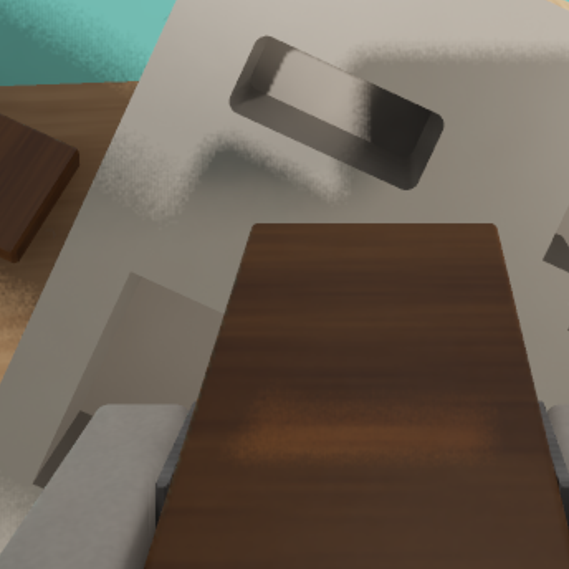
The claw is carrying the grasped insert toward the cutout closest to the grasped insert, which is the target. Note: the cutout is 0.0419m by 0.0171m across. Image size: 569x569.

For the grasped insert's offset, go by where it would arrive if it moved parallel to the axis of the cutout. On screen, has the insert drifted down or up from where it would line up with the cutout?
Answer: Down

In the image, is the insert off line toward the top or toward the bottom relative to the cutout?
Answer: Toward the bottom

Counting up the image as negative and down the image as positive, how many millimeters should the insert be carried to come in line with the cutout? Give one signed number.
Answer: -16.1 mm

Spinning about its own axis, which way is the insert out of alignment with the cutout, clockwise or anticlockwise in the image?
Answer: It's out anticlockwise.

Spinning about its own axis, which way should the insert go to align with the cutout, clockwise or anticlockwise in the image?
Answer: It should go clockwise.

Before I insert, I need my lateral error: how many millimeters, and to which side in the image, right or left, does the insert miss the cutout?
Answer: 8.1 mm, right

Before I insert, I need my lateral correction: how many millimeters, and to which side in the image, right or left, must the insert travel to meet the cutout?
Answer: 8.1 mm, left

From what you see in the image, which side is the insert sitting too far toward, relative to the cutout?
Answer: The right

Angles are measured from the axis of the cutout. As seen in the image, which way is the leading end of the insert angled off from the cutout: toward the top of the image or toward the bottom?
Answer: top

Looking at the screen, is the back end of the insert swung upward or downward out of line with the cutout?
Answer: downward

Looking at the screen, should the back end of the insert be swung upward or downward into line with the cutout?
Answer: upward
